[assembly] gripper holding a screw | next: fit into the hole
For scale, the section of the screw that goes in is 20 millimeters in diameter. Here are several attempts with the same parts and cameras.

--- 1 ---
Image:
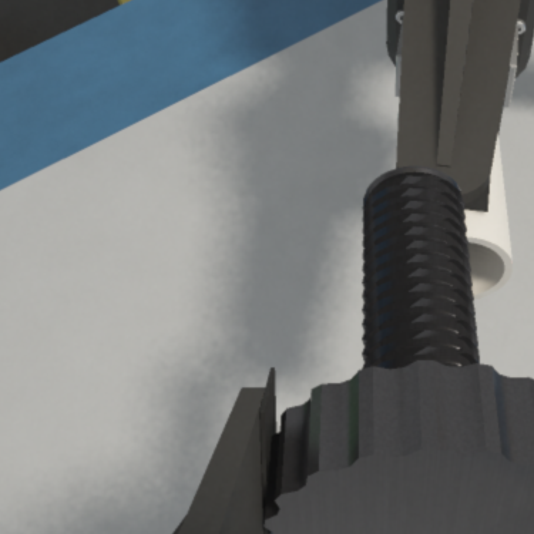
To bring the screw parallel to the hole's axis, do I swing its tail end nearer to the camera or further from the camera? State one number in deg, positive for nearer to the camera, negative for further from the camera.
-4

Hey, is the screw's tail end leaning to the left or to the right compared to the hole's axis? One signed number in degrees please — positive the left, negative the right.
-1

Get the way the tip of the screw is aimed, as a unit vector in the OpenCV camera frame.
[-0.02, -0.73, 0.68]

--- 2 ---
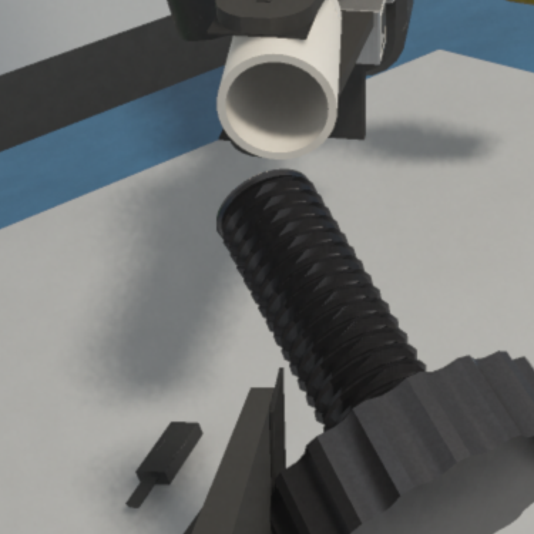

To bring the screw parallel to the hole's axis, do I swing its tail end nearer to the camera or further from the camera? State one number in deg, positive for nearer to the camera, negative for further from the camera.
+12

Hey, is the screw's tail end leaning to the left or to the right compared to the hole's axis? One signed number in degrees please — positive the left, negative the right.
-30

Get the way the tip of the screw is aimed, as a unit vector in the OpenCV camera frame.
[-0.47, -0.71, 0.52]

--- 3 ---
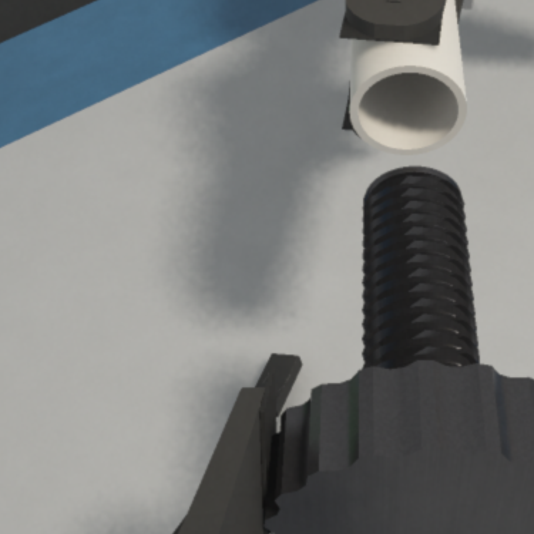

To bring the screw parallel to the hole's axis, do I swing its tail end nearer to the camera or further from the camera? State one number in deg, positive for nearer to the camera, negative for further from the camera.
0

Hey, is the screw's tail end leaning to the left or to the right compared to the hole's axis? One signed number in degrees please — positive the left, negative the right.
0

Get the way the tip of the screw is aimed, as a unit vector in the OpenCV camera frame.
[-0.02, -0.73, 0.68]

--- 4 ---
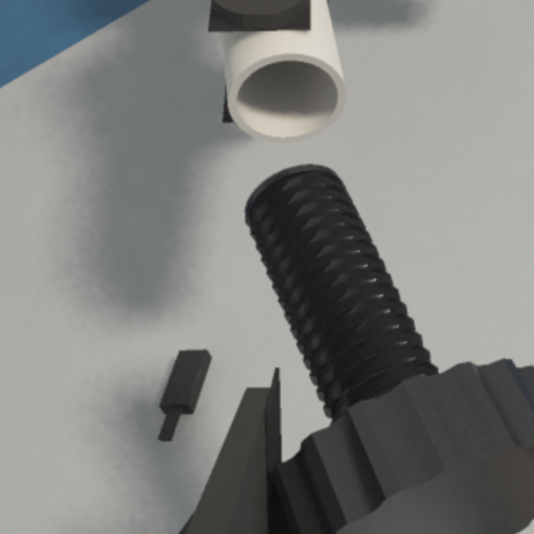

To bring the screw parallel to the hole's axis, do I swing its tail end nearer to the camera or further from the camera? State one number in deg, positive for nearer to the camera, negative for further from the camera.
+4

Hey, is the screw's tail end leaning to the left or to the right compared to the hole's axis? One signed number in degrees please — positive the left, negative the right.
-13

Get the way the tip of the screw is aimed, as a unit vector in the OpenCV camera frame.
[-0.39, -0.74, 0.55]

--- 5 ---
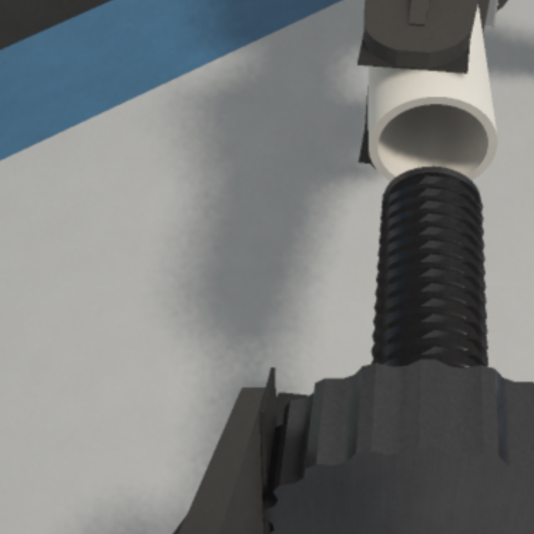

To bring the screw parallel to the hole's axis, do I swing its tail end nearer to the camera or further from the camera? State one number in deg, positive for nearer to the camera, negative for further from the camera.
0

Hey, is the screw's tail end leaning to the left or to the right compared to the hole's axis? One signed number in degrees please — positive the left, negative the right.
+3

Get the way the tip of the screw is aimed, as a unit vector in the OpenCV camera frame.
[0.04, -0.73, 0.68]
